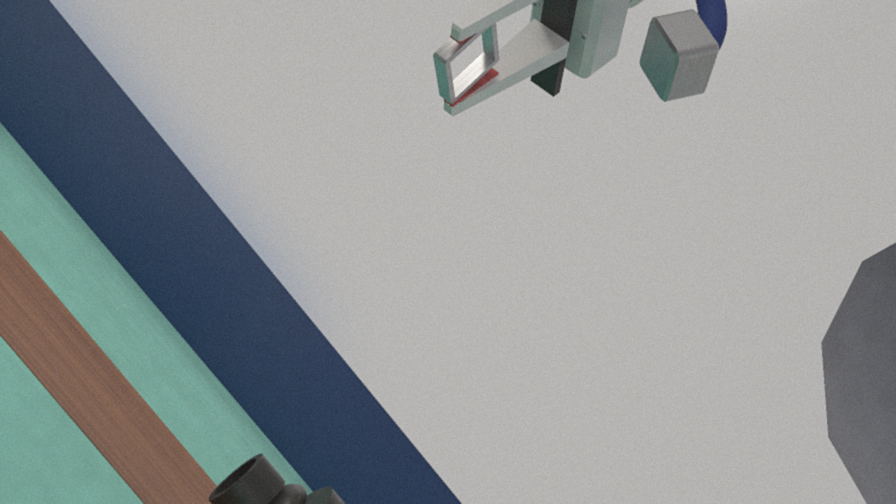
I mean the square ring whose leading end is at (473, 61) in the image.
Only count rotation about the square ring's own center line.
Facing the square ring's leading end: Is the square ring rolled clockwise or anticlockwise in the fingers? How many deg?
Anticlockwise, 13°

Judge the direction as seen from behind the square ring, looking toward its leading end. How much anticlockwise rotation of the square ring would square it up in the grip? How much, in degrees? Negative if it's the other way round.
13

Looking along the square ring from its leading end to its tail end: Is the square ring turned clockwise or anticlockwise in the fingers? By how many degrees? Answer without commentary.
Anticlockwise, 13°

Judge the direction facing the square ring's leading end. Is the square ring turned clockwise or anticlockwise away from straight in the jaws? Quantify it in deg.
Anticlockwise, 13°
